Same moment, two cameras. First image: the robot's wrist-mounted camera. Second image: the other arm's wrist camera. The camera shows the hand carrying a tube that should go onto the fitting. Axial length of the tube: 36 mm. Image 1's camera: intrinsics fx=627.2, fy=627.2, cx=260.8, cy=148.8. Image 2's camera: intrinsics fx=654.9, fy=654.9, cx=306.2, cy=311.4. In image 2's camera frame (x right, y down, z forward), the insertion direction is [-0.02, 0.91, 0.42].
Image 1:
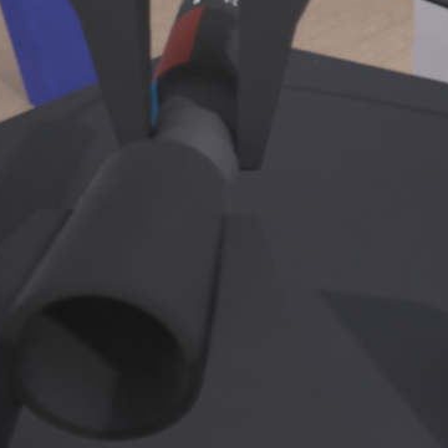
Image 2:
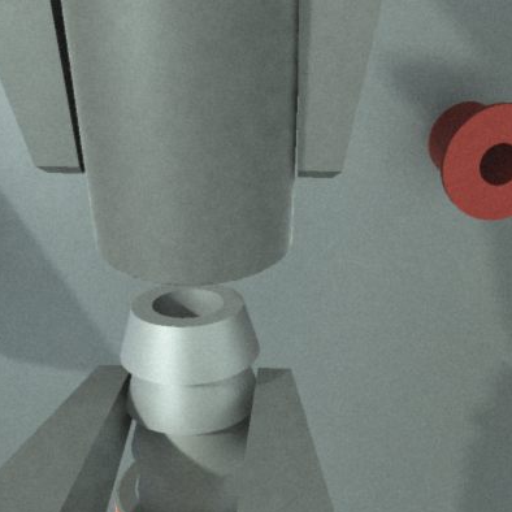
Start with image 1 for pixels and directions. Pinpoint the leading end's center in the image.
(162, 201)
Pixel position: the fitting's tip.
(186, 189)
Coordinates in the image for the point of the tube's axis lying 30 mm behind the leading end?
(114, 330)
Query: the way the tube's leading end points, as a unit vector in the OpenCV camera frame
[0.04, -0.40, 0.91]
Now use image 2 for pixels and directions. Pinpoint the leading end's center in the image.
(196, 238)
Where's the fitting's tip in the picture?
(188, 302)
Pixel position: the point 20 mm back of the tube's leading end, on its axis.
(186, 49)
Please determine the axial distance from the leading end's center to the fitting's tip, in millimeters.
10.1 mm
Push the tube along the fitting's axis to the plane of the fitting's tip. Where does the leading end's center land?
(200, 319)
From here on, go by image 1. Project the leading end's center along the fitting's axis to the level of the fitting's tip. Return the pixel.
(171, 166)
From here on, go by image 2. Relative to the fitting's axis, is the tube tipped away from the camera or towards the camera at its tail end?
Towards
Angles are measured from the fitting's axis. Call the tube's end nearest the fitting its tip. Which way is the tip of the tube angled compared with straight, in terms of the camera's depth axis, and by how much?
Away from the camera, 8°
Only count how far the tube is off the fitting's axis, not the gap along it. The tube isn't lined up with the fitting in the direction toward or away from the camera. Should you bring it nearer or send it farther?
Farther
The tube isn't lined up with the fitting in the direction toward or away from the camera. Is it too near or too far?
Too near
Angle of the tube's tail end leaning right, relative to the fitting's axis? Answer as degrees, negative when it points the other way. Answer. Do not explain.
0
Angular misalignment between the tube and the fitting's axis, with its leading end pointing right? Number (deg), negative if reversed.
0
